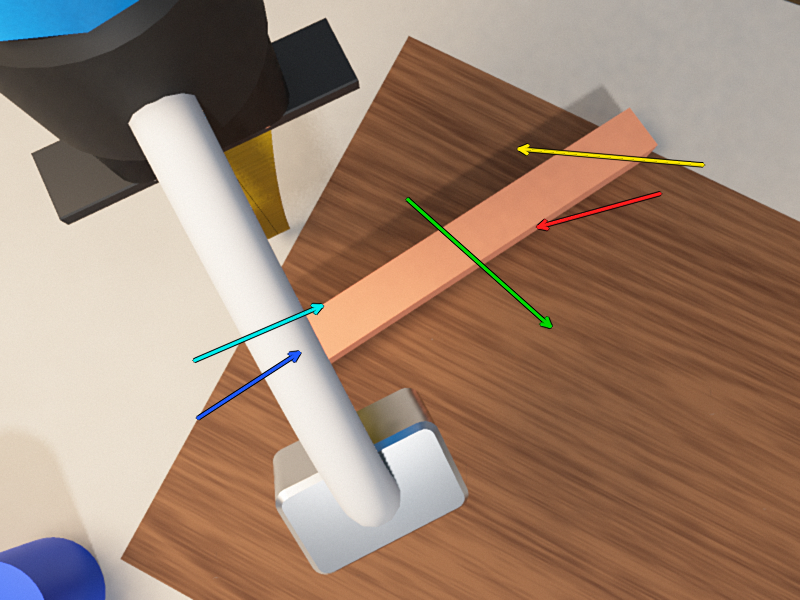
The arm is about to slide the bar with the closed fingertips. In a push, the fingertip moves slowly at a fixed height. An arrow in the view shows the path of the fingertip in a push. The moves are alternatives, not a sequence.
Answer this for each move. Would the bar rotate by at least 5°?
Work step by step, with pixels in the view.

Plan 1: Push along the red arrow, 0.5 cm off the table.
Center of mass: (468, 243)
Path: (659, 193) to (538, 226)
The line of the push goes through the center of mass.
That leaves almost no lever to turn it.
Answer: No

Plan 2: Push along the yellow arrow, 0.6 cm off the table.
Center of mass: (468, 243)
Path: (702, 164) to (519, 148)
Looking along the push, its line passes 4.9 cm right of the center of mass.
Pushing on the right turns it counterclockwise.
Answer: Yes
